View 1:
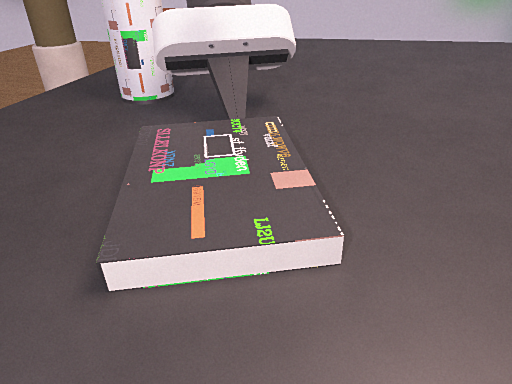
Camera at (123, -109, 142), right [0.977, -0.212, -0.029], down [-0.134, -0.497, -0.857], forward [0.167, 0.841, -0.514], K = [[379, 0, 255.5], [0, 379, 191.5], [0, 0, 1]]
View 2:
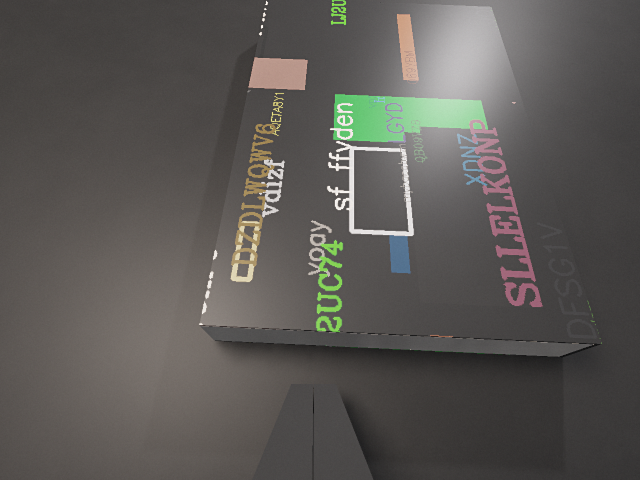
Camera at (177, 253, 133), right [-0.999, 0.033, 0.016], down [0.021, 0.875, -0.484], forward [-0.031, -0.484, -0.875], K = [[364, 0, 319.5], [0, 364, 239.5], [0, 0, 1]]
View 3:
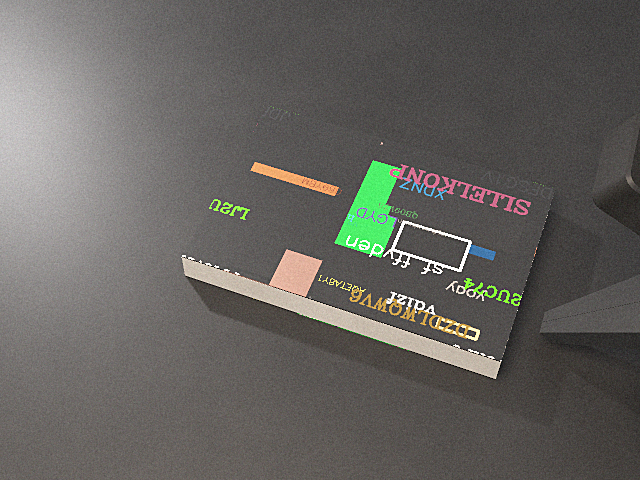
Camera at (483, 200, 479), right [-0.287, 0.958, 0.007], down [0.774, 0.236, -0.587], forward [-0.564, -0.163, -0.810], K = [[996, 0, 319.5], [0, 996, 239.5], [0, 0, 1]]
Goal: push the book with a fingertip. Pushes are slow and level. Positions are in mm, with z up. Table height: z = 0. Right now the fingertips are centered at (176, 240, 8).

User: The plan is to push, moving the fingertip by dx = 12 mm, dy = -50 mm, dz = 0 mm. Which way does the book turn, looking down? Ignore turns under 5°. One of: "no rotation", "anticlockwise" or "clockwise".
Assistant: clockwise

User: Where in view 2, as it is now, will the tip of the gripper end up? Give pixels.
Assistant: (277, 253)
